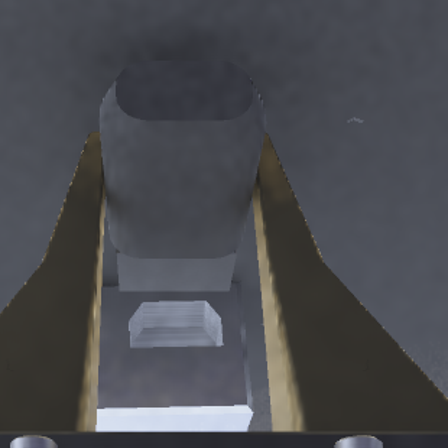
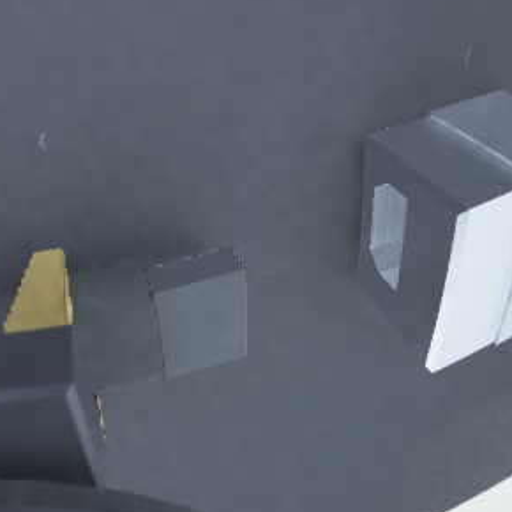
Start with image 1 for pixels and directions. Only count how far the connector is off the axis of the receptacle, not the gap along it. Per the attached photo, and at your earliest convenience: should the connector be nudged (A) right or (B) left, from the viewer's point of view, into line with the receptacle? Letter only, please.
A
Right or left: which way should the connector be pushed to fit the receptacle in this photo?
It should be pushed to the right.
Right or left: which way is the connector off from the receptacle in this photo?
It's off to the left.
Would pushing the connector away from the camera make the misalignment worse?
No
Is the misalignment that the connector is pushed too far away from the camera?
No
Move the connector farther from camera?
Yes
